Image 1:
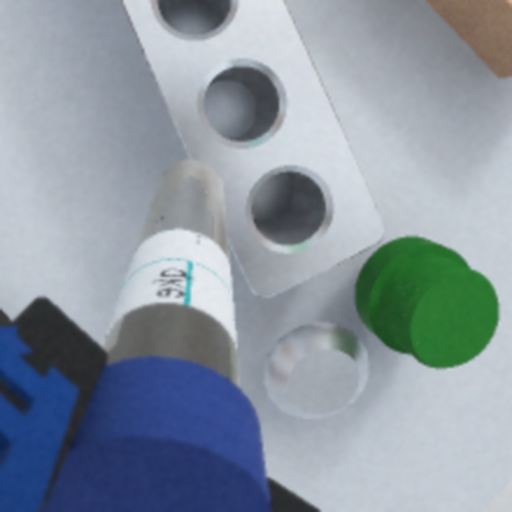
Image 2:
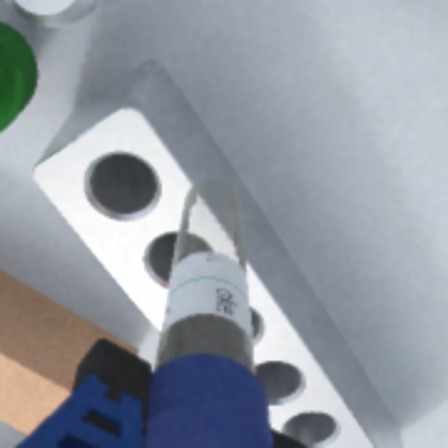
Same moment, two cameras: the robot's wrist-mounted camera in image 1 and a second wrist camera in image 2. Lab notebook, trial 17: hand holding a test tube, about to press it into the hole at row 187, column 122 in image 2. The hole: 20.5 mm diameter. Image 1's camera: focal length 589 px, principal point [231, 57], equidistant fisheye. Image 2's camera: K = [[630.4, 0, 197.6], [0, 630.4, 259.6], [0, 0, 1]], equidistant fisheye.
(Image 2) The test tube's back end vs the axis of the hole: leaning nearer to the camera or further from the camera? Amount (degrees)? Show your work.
If it were straight, the test tube would be seen about 29° from end-on
It's seen about 19° from end-on
Its back end leans 29 - 19 = 10° nearer to the camera, so its leading end points further from the camera
Answer: nearer, 10°
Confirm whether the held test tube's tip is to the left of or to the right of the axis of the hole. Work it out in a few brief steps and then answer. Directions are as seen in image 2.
Leading end at [212, 206], hole at [122, 187]
Gap along the axis ≈ 6.2 mm
Pushed straight in, it lands at [213, 196]
Its miss has a component of 90.9 px to the right
Scale that way ≈ 3.37 px/mm
Offset = 90.9 / 3.37 = 27.0 mm
Answer: right
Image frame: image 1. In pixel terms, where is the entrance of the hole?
[290, 209]
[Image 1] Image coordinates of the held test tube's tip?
[190, 190]
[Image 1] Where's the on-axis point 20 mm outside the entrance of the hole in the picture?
[306, 220]
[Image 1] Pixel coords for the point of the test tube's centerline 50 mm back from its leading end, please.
[180, 269]
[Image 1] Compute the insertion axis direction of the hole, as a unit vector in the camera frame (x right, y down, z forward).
[-0.09, 0.12, 0.99]
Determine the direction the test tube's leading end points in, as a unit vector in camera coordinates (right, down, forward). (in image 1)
[-0.03, -0.05, 1.00]
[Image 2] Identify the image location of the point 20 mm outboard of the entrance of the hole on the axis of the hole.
[109, 221]
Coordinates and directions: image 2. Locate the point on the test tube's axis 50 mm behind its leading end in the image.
[208, 281]
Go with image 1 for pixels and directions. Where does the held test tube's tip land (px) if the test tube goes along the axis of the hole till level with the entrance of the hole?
[190, 188]
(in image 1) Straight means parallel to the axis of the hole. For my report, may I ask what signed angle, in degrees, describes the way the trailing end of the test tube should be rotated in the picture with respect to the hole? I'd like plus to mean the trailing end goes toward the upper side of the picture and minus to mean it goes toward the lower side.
+10°
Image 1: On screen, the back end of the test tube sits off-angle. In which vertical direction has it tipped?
Down
